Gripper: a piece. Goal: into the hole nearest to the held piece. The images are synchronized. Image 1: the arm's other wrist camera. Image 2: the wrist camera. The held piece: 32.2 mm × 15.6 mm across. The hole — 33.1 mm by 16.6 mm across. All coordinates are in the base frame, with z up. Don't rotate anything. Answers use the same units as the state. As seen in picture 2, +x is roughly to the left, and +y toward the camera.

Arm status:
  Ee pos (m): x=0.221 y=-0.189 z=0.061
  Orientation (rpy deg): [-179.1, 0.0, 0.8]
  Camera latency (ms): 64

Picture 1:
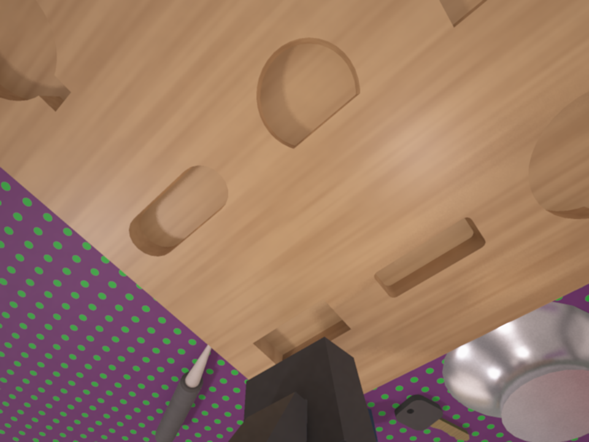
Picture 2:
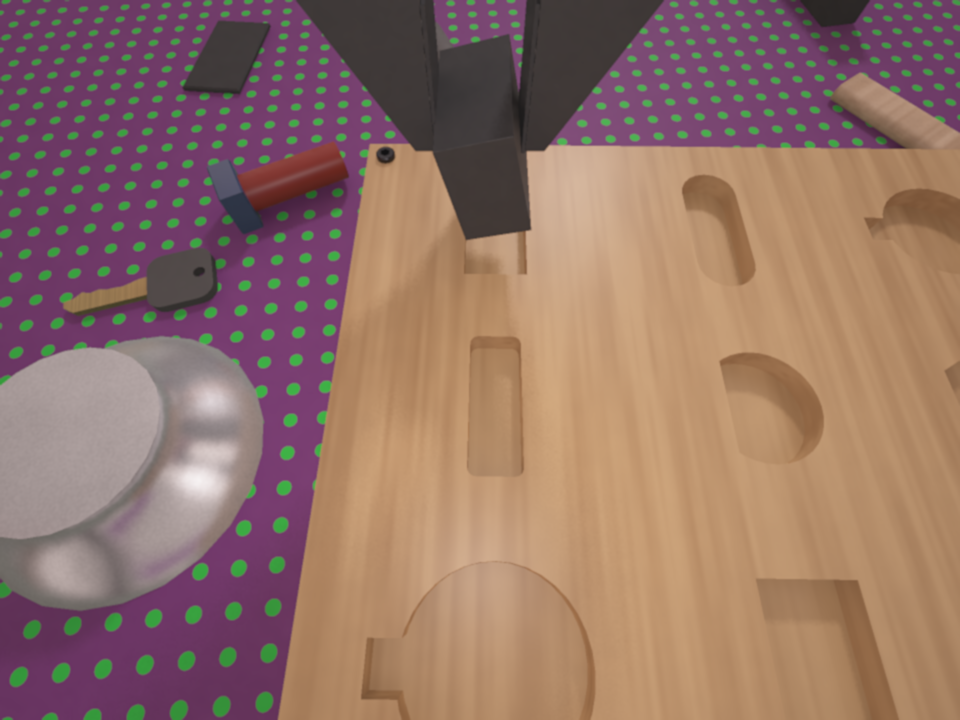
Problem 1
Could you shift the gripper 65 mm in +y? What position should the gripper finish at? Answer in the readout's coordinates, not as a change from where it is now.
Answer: x=0.221 y=-0.124 z=0.061
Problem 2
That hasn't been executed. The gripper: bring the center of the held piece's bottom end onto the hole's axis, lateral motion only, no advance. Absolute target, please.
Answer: x=0.221 y=-0.189 z=0.061
